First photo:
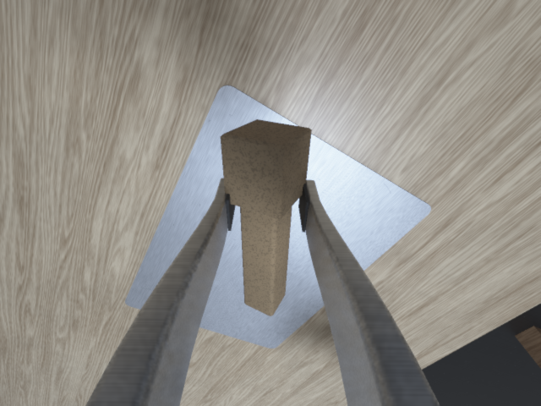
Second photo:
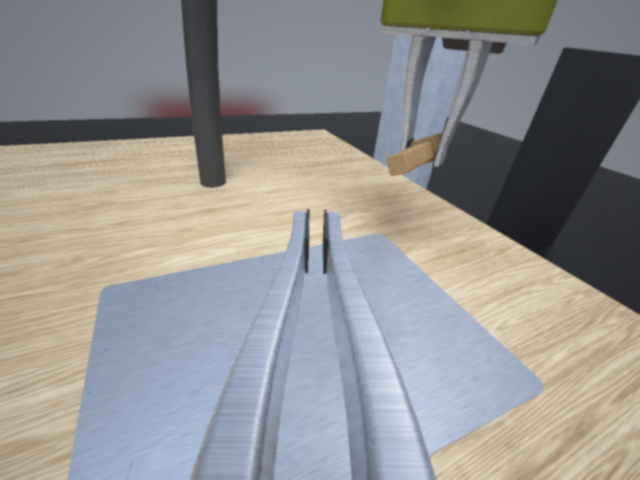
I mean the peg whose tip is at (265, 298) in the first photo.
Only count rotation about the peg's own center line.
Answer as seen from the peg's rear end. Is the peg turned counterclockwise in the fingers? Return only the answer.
No
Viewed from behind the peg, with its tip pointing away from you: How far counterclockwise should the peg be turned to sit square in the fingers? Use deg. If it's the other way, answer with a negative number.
28
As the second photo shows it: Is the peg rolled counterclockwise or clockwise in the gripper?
Counterclockwise
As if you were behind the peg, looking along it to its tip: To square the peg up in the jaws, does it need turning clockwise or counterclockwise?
Counterclockwise
